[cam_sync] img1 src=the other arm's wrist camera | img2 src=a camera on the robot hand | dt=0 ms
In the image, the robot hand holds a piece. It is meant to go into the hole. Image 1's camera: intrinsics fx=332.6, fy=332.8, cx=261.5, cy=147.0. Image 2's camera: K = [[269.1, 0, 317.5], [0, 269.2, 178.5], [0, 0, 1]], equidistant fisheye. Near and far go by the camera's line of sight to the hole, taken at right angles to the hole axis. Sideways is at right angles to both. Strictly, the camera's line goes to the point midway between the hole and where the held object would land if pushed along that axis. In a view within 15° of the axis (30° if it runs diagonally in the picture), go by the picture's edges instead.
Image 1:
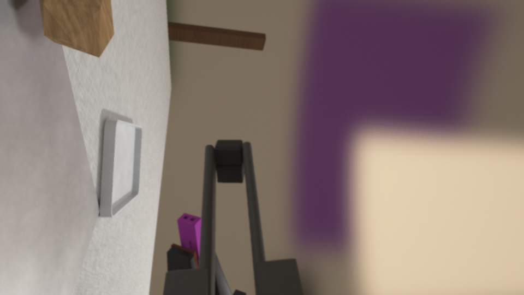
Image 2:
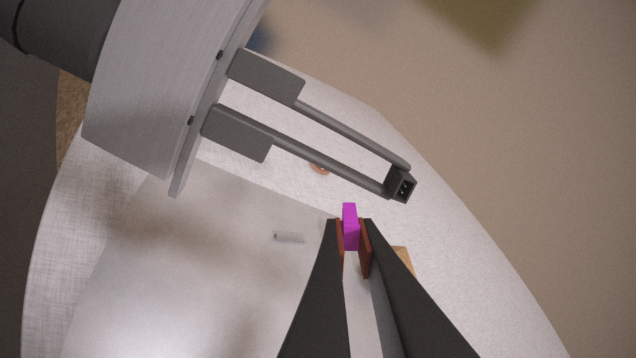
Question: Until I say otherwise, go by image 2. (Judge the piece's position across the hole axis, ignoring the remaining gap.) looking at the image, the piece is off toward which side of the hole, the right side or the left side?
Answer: the left side
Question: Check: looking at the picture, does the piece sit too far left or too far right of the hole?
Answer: Too far left
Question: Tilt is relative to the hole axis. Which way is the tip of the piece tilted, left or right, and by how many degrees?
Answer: Right, 2 degrees
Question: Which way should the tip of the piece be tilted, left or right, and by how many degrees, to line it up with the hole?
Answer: Left, 2 degrees
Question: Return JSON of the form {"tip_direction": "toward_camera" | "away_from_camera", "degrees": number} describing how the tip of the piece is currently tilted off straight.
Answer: {"tip_direction": "away_from_camera", "degrees": 2}
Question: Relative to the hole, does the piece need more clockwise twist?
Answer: Yes.
